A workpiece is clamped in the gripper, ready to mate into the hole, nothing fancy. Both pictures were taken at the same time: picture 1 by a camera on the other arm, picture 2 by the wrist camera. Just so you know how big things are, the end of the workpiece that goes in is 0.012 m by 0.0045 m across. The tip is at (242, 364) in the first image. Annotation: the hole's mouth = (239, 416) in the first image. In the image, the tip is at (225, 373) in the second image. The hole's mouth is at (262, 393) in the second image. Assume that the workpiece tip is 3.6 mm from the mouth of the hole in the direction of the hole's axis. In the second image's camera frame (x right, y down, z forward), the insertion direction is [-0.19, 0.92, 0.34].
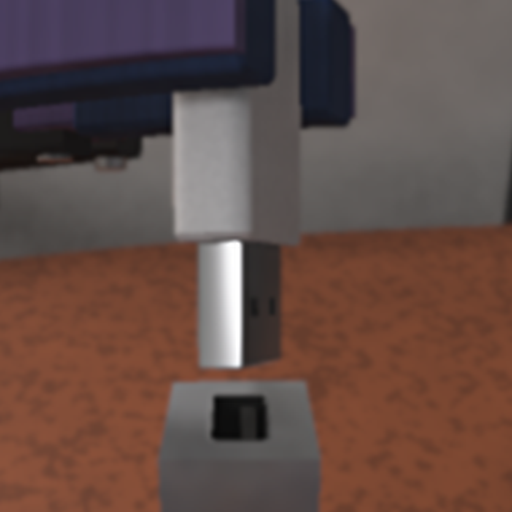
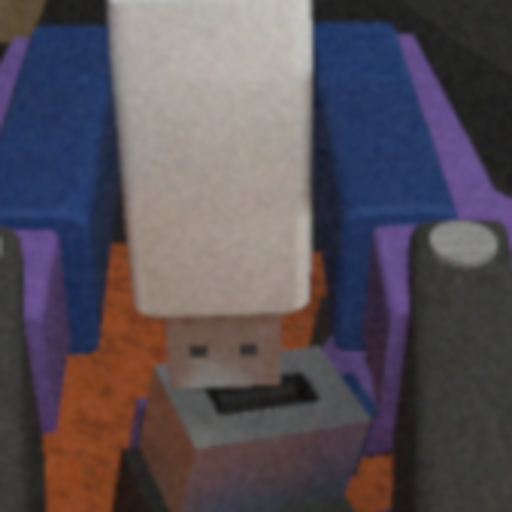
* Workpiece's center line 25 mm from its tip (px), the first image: (240, 114)
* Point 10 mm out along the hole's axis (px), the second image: (279, 326)
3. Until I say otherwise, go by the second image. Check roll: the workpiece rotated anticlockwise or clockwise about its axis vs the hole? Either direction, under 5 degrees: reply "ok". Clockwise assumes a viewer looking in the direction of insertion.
Clockwise
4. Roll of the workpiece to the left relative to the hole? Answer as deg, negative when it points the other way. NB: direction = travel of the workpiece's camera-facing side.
21
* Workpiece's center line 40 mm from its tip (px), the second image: (211, 54)
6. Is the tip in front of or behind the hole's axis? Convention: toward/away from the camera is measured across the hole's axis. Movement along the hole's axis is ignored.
In front
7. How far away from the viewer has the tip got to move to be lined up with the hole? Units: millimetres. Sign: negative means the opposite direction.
2.4
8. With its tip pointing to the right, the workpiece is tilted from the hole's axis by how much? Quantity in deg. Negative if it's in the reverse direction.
11
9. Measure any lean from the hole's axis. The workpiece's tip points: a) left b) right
b
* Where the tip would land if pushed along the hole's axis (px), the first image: (242, 398)
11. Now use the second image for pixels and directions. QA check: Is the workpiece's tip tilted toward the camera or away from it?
The tip is tilted 7° away from the camera.
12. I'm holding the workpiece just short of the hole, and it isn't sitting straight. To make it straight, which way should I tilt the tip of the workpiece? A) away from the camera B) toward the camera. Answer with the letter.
B
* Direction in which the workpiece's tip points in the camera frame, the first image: [0.01, 0.98, 0.19]
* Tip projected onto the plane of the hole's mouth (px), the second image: (219, 397)
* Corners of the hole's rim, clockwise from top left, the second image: (201, 385), (302, 372), (321, 401), (218, 416)
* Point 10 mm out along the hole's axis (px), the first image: (239, 314)
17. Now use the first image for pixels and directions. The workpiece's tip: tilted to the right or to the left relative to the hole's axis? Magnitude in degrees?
0 degrees
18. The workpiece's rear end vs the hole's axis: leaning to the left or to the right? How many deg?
0 degrees
